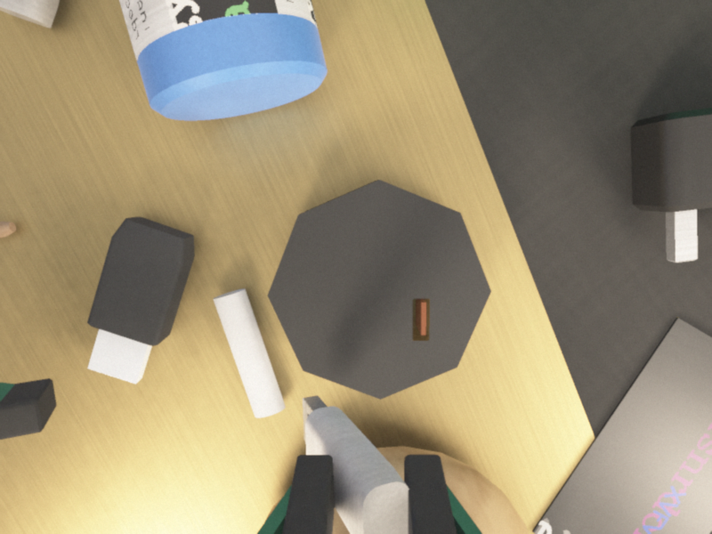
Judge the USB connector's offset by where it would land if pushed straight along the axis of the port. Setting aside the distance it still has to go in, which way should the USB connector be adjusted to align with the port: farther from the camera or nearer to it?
Nearer

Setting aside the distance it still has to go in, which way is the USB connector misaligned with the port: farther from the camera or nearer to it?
Farther

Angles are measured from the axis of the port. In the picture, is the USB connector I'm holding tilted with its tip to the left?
Yes

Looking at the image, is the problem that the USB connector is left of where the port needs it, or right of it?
It's left of it.
